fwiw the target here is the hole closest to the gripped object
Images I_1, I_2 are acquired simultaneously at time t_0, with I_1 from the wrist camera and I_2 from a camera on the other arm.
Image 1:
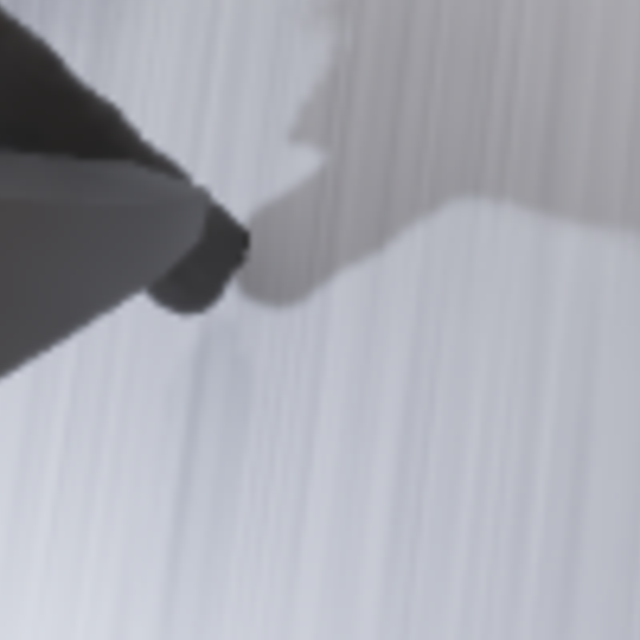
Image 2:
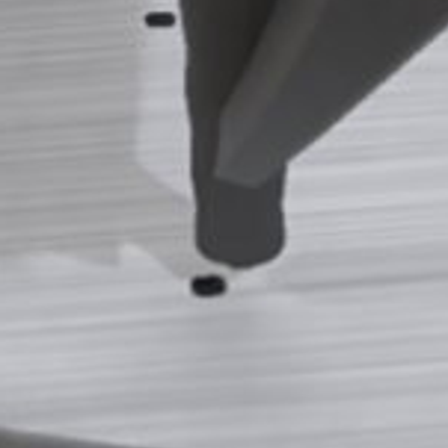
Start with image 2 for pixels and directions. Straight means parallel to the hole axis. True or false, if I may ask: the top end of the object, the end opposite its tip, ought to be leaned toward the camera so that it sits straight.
False
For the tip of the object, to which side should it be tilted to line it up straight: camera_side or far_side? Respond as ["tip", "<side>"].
["tip", "camera_side"]
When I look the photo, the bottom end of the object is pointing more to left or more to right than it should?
right
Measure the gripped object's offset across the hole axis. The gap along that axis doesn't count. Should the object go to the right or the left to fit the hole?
It should go to the left.
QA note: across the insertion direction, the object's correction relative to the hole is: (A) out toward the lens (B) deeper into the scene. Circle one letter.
A
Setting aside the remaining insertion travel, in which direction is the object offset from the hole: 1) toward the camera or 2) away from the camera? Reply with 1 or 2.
2
